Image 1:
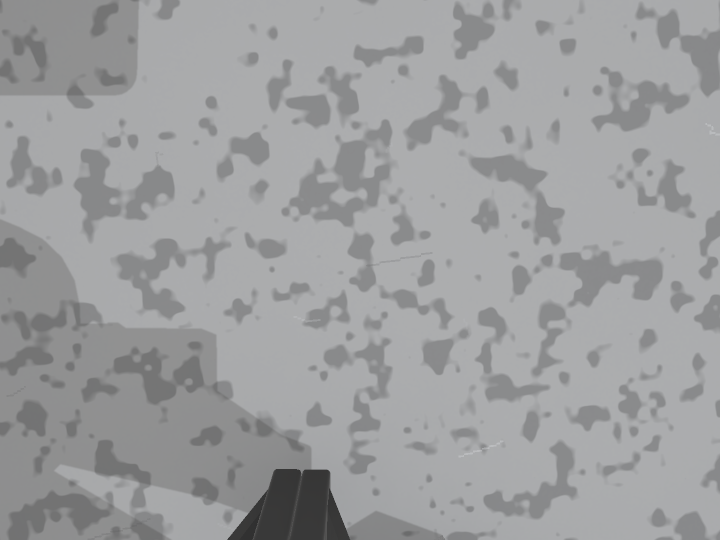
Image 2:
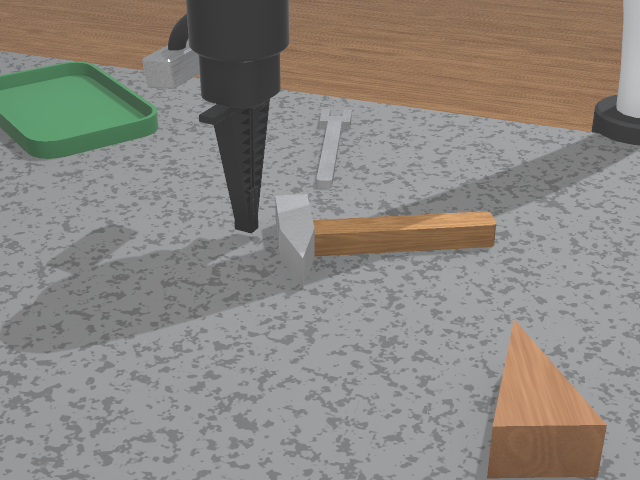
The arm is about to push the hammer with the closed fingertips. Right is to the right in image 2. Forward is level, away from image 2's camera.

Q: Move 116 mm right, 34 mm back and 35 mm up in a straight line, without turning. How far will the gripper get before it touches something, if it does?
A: About 16 mm
